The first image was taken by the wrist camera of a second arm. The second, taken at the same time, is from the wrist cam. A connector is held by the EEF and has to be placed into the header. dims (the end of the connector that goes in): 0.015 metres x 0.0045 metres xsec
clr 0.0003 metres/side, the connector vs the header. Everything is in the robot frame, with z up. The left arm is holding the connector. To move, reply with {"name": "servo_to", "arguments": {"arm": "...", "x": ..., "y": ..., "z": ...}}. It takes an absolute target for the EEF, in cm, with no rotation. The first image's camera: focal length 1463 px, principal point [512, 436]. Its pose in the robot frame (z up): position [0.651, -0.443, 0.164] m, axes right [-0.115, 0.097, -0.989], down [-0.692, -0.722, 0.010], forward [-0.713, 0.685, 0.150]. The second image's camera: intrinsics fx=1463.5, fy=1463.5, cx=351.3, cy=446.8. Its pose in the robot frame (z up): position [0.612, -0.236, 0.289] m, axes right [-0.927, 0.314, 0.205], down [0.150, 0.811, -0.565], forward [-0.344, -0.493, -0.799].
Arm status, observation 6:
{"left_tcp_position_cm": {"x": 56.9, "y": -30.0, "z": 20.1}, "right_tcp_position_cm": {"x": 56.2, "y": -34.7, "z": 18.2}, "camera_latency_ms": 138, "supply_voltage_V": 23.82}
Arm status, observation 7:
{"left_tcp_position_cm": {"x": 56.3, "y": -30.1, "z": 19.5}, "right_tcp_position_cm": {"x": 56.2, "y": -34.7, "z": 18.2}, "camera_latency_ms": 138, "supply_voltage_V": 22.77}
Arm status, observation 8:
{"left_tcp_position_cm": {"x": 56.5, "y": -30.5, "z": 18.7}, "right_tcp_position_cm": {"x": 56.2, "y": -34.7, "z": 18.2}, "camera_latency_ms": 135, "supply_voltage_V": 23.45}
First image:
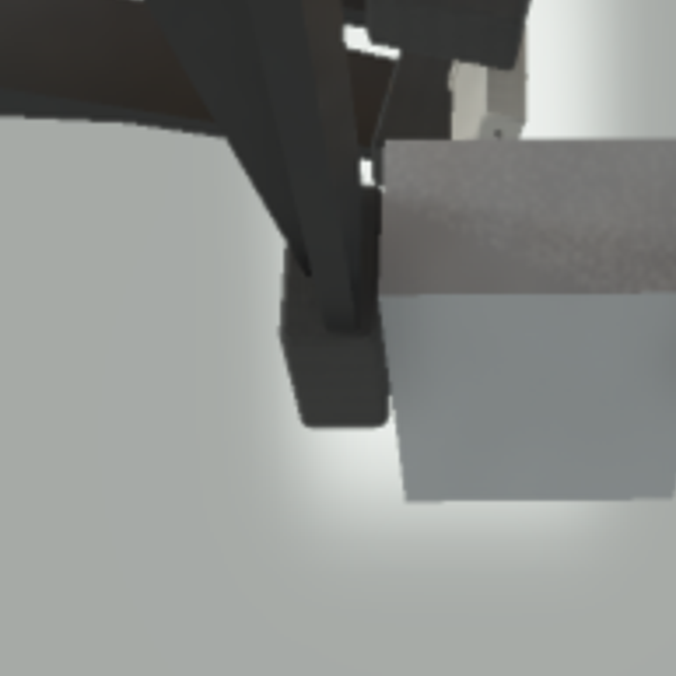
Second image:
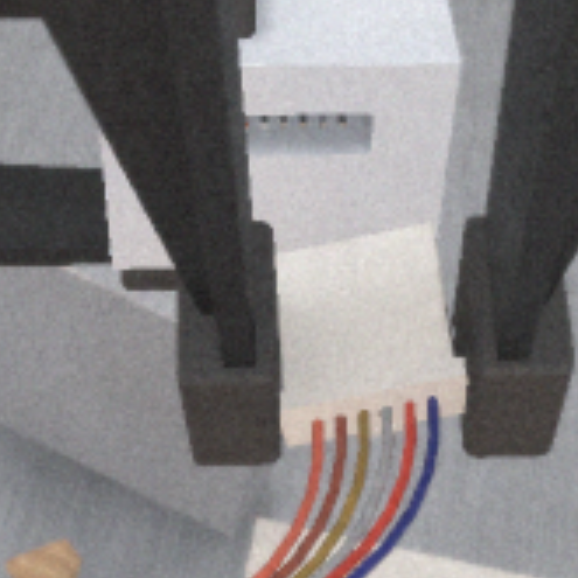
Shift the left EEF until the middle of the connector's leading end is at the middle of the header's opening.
{"name": "servo_to", "arguments": {"arm": "left", "x": 56.5, "y": -32.3, "z": 18.5}}
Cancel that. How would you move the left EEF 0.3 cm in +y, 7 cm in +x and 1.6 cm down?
{"name": "servo_to", "arguments": {"arm": "left", "x": 63.5, "y": -30.2, "z": 17.1}}
